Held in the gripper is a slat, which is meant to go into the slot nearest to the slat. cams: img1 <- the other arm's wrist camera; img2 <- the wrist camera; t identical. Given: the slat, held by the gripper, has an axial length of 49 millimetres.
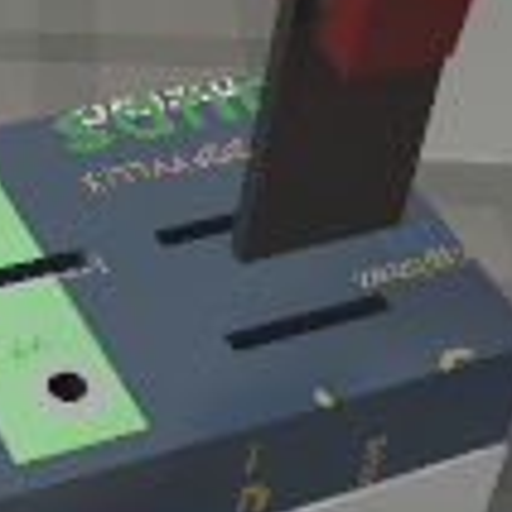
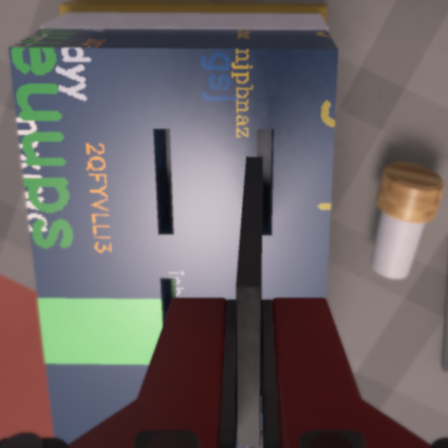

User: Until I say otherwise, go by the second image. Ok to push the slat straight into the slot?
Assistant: Not yet. Shift the slat 2.5 mm to the right. Then guide it straight in.
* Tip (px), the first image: (316, 238)
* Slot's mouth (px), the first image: (309, 322)
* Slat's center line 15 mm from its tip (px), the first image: (335, 158)
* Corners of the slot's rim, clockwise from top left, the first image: (222, 335), (380, 292), (393, 309), (234, 352)
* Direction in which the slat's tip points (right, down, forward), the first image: [-0.18, 0.77, 0.61]
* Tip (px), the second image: (254, 215)
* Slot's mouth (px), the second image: (264, 183)
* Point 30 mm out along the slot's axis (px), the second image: (266, 248)
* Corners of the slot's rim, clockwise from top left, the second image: (257, 129), (274, 129), (272, 235), (256, 235)
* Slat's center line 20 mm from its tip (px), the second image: (252, 264)
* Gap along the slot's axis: 15.2 mm
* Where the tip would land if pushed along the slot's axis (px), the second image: (254, 185)
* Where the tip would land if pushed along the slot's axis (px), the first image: (298, 312)
